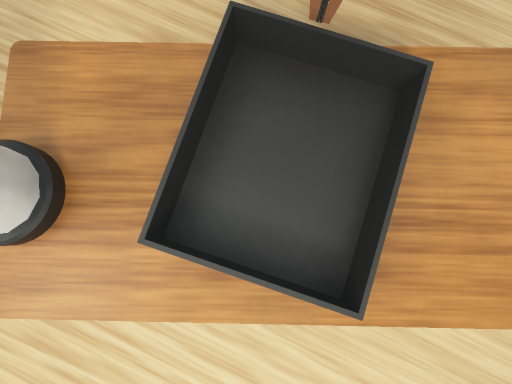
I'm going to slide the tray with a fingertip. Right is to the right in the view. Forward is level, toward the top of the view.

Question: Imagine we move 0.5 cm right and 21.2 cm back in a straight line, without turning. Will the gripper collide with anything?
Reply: Yes.
